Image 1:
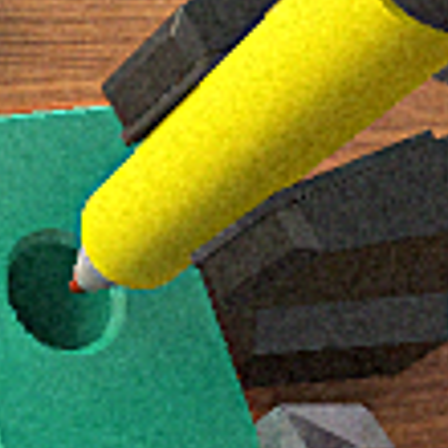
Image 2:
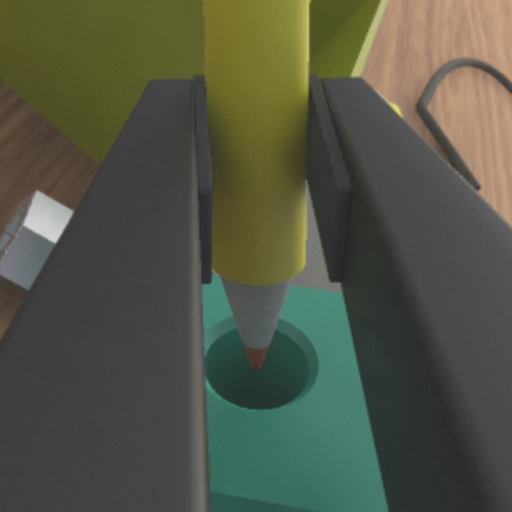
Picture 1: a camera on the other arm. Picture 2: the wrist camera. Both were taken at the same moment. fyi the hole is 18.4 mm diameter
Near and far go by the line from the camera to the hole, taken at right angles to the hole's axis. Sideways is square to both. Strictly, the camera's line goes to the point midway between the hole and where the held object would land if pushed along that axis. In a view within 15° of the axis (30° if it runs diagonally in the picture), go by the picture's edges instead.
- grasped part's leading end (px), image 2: (256, 366)
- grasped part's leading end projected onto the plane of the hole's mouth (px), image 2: (256, 367)
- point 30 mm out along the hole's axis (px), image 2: (261, 217)
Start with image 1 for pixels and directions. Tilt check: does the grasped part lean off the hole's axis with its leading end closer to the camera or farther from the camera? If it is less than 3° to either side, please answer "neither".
farther
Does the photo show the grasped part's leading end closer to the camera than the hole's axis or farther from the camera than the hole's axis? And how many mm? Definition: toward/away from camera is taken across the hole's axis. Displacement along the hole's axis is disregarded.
2 mm farther
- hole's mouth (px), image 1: (65, 291)
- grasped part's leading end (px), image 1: (76, 288)
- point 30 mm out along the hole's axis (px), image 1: (184, 194)
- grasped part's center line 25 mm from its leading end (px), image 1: (150, 221)
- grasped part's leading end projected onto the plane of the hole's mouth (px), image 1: (75, 289)
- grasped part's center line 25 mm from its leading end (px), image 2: (256, 233)
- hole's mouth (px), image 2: (256, 359)
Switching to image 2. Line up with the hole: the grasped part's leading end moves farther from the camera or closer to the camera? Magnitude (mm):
2 mm farther
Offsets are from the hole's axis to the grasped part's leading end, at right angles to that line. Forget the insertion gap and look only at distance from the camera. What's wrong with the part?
Too close to the camera.
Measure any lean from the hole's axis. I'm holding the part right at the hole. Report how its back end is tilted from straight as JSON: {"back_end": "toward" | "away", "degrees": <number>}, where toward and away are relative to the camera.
{"back_end": "away", "degrees": 9.7}
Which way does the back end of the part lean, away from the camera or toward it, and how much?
Away from the camera, 9.7 degrees.
